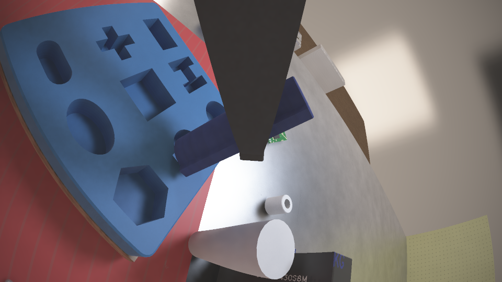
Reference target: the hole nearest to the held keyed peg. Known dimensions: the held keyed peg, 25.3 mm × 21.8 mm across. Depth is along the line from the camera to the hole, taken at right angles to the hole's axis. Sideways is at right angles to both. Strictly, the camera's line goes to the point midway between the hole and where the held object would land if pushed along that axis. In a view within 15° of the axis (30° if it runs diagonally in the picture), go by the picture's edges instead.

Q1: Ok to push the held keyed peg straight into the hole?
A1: Not yet. Swing the held keyed peg's rear end 12 deg to the near side, pivoting on its tip. Twist it 17 deg clockwise, as seen from its rear end. Shift the held keyed peg 0.0044 m toward the top of the picture and 0.0081 m to the far side. Then slide it straight in.
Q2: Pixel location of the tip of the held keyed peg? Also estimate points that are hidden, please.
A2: x=187, y=155
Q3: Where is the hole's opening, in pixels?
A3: x=188, y=146
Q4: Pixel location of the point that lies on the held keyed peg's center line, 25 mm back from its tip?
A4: x=222, y=137
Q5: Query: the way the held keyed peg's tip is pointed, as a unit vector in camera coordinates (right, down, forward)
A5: [-0.86, 0.41, 0.32]
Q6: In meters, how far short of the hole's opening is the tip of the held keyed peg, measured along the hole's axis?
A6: 0.0032 m
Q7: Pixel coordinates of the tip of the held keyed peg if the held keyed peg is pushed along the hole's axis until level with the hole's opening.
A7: x=183, y=157
